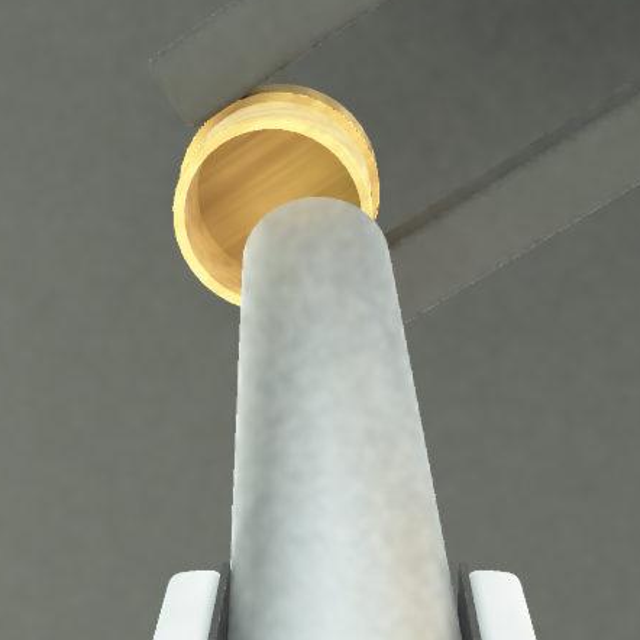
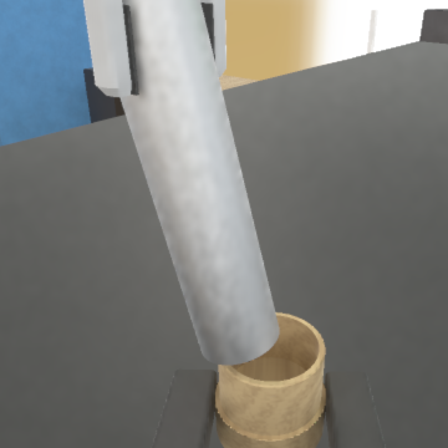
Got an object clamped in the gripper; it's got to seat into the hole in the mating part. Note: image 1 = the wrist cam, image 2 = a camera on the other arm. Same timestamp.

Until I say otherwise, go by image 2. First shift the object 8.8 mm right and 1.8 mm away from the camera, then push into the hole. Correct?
No. Swing the object's back end 12.6 deg right and 5.4 deg toward the camera, pivoting on its tip. Then make that move, and slide it straight in.
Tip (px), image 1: (316, 263)
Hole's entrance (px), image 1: (273, 217)
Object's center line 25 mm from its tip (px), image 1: (323, 353)
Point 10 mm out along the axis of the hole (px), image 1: (269, 233)
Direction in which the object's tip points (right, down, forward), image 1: [-0.06, -0.51, 0.86]
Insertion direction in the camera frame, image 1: [0.00, -0.29, 0.96]
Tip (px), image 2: (240, 337)
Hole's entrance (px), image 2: (271, 345)
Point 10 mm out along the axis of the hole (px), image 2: (272, 317)
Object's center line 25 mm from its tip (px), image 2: (218, 257)
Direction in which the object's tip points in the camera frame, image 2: [0.19, 0.91, 0.36]
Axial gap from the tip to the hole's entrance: 4.5 mm
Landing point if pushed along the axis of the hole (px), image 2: (240, 350)
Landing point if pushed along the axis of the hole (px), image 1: (317, 256)

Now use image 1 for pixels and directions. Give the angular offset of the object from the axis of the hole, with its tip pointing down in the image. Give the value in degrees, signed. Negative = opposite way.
-13.3
